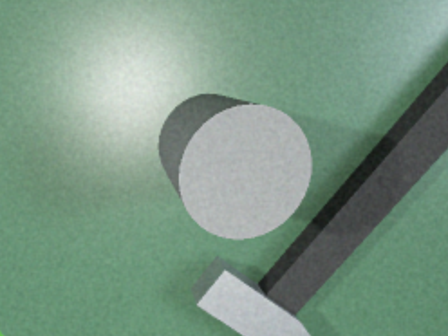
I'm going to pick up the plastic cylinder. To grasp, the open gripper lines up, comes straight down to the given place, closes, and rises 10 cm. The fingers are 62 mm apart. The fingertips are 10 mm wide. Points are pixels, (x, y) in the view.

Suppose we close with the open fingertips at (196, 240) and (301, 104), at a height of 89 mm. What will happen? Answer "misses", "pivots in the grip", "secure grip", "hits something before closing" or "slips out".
secure grip
